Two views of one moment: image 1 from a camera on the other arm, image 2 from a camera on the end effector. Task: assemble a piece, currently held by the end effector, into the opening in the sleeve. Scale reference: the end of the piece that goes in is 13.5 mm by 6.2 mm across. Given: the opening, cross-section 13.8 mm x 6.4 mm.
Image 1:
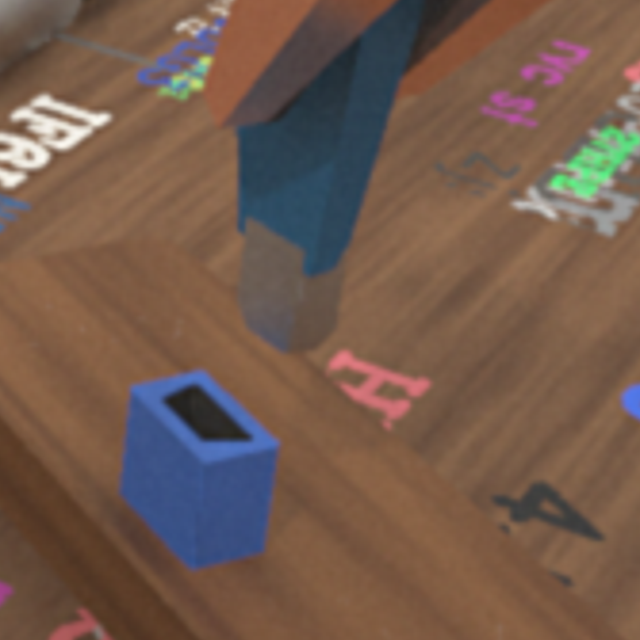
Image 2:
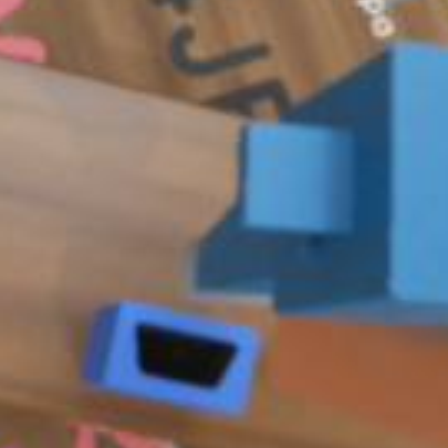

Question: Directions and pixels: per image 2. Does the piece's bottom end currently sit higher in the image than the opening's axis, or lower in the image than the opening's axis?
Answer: Higher
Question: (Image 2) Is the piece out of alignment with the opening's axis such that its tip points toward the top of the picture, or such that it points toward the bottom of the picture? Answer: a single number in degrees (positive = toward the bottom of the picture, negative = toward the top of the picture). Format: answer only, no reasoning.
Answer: 0
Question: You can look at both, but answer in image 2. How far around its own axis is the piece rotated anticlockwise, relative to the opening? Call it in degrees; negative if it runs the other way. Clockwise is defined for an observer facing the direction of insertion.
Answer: 9
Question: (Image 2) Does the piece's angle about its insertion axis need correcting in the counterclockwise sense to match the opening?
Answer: No.
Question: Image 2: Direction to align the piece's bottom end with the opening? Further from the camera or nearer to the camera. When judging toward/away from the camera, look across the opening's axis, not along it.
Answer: Nearer
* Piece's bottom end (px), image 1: (277, 335)
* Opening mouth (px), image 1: (203, 415)
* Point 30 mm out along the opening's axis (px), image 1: (230, 196)
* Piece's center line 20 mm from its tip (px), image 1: (298, 189)
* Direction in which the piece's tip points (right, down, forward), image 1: [-0.05, 0.88, 0.48]
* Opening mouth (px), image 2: (183, 357)
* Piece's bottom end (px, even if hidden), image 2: (220, 277)
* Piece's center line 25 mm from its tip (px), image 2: (297, 258)
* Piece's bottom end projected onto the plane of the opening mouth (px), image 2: (197, 283)
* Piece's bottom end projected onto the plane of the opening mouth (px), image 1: (268, 400)
